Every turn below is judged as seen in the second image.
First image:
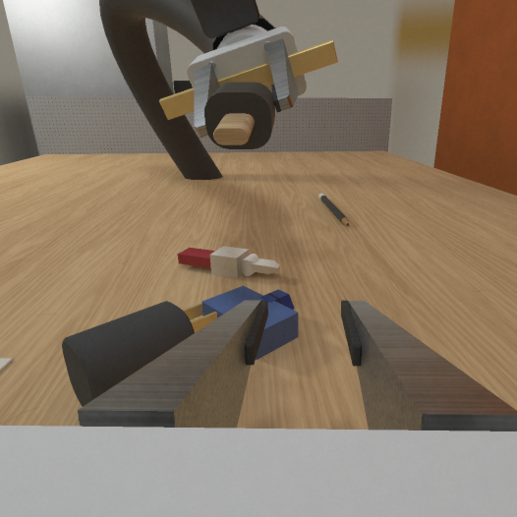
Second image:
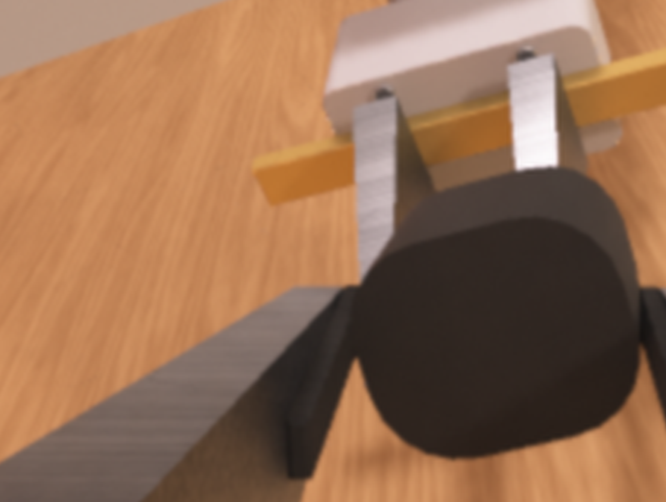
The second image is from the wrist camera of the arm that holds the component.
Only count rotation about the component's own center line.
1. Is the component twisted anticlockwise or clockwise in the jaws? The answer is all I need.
anticlockwise
